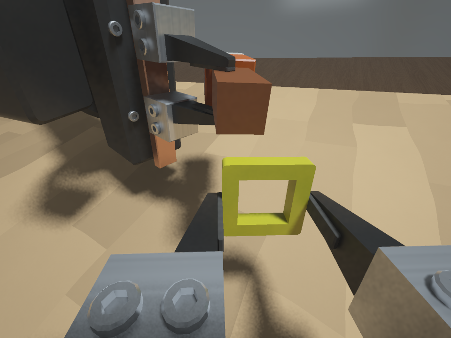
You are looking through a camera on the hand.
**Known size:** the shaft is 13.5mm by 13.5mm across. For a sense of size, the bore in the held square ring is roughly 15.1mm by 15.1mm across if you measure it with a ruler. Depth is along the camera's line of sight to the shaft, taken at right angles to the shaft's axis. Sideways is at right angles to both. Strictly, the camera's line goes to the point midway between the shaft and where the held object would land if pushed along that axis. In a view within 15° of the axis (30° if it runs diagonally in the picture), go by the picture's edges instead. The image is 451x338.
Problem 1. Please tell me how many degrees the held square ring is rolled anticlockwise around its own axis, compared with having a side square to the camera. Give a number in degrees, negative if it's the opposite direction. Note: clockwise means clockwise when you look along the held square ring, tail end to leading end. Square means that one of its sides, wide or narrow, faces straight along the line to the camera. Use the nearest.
-21

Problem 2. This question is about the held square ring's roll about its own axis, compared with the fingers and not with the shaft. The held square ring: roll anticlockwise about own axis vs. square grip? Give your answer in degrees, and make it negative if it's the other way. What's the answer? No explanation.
0

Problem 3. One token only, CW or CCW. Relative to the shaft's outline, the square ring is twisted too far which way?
CCW

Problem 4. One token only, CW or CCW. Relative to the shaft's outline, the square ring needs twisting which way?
CW

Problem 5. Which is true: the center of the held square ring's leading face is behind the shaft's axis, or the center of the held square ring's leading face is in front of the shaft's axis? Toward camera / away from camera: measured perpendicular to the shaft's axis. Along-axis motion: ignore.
behind

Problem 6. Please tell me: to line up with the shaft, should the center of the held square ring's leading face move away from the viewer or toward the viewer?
toward

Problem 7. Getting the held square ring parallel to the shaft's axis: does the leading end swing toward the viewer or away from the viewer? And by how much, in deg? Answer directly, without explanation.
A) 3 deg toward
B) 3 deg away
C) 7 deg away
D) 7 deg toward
D
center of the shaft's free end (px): (242, 110)
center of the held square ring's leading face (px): (261, 193)
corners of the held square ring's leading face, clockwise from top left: (221, 156), (308, 156), (294, 222), (221, 224)
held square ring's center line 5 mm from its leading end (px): (265, 203)
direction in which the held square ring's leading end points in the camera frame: [-0.04, -0.45, 0.89]
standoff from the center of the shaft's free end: 0.006 m
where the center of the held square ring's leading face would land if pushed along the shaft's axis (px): (257, 181)
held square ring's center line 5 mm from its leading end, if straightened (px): (266, 204)
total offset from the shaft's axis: 0.024 m
